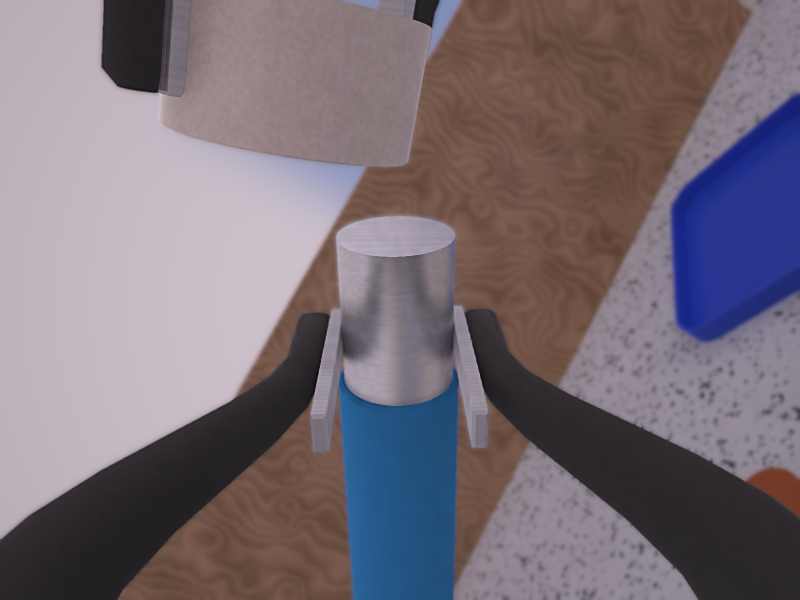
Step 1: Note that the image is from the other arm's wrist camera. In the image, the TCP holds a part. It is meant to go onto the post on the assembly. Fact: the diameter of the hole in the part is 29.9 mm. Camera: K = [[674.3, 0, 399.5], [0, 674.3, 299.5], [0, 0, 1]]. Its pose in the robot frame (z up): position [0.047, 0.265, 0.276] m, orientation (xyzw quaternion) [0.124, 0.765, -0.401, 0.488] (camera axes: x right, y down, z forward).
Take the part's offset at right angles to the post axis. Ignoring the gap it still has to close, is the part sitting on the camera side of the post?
Yes
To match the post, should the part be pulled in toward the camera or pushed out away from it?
Pushed out
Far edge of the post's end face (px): [391, 215]
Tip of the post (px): [395, 234]
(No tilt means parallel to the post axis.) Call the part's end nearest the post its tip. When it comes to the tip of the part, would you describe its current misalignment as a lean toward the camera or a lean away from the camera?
Toward
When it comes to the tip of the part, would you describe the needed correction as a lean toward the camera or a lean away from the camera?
Away
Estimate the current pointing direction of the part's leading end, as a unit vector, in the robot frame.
[0.83, 0.42, -0.38]
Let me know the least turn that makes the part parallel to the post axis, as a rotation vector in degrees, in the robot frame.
[-7, 9, -6]
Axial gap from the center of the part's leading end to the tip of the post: 17.3 mm
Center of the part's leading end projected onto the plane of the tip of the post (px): [297, 249]
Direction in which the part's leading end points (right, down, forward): [-0.17, 0.94, 0.31]
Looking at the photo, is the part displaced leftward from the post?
Yes
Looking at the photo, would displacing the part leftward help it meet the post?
No
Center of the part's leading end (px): [287, 141]
